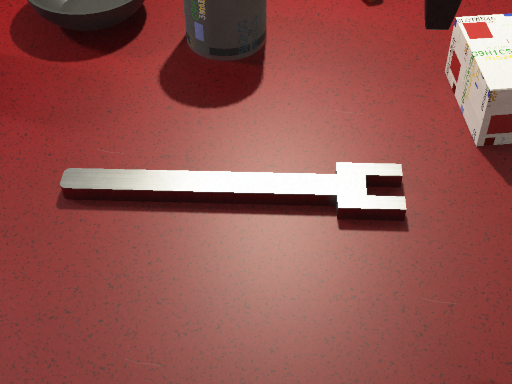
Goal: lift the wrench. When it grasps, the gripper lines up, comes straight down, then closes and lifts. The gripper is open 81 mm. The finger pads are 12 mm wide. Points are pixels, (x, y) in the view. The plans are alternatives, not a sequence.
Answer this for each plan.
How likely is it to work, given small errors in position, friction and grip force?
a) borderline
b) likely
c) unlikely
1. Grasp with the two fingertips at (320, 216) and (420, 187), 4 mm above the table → a
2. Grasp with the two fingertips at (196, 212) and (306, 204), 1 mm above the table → c
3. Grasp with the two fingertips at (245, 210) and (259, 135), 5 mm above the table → b
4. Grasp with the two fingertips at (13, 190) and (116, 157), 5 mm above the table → c
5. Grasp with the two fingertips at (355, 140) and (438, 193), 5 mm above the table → c
